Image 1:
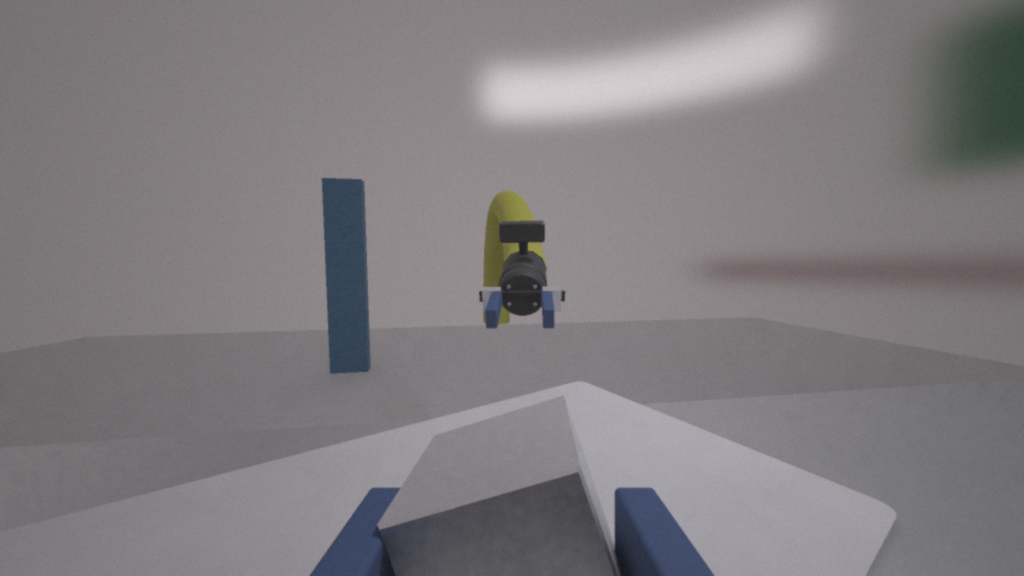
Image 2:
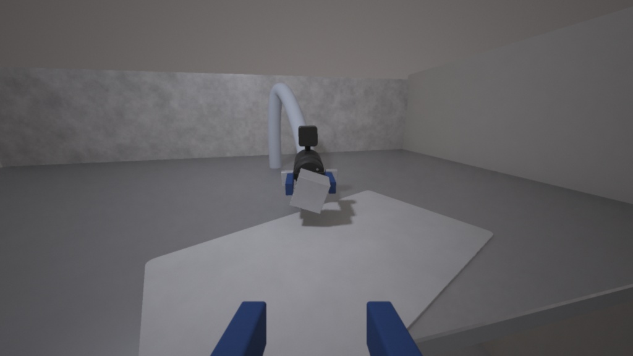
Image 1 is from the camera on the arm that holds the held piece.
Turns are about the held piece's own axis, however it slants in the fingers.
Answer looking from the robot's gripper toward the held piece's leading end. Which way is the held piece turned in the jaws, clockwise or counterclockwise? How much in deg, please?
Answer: 19.0 deg counterclockwise

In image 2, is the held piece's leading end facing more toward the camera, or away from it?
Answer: Toward

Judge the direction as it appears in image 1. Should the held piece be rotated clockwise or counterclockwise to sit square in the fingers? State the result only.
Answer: Clockwise
